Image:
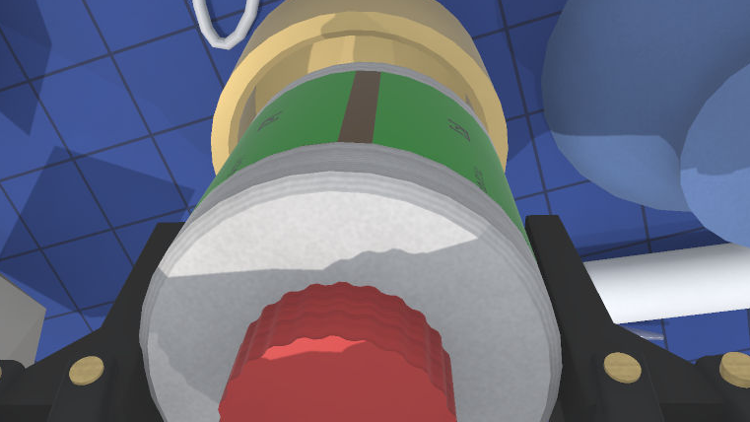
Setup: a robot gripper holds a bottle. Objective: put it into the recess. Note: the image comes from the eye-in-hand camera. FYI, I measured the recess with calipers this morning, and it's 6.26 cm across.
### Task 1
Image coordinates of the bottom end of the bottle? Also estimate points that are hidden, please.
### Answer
(366, 188)

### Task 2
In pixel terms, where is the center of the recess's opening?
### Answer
(357, 156)

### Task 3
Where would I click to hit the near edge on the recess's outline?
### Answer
(360, 38)

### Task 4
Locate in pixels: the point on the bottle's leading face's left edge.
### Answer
(246, 182)

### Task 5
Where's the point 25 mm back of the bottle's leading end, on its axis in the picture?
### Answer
(360, 239)

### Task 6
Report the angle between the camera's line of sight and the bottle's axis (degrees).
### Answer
24°

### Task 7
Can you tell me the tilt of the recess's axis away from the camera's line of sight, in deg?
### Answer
28°

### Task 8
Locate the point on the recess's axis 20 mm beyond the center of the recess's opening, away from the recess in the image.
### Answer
(356, 196)

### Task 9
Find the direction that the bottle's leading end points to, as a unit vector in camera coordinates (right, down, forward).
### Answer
[0.09, -0.33, 0.94]

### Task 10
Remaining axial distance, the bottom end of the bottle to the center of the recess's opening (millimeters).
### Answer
15.8 mm

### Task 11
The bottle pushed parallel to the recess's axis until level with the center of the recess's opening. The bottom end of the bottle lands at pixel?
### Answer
(367, 156)

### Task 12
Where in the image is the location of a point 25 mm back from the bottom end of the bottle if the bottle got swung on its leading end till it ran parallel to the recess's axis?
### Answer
(366, 251)

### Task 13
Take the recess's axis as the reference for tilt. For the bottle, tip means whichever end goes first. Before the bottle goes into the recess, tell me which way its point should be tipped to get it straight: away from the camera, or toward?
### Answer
Toward

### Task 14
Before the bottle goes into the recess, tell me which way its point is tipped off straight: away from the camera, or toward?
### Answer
Away
